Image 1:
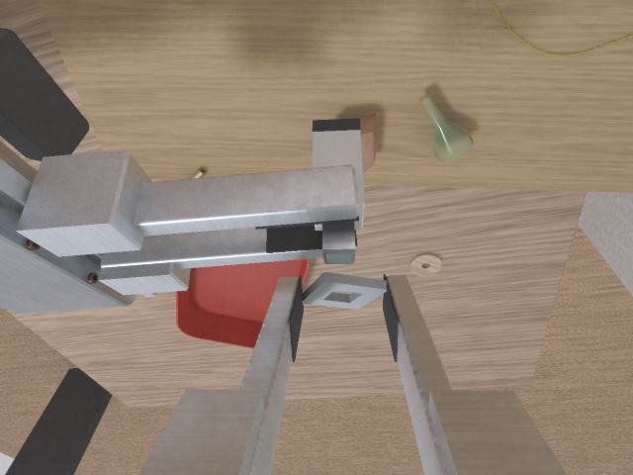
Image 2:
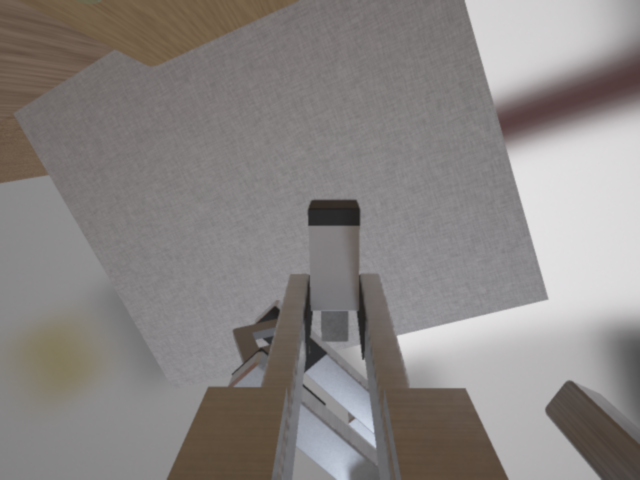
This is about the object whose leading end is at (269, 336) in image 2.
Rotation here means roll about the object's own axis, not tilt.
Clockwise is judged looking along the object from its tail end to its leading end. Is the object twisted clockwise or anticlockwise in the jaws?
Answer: clockwise
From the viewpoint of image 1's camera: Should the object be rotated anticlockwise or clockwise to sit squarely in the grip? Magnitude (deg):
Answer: anticlockwise, 24.7°
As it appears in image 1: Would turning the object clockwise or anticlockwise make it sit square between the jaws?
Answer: anticlockwise
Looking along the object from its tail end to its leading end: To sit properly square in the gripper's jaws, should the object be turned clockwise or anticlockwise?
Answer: anticlockwise
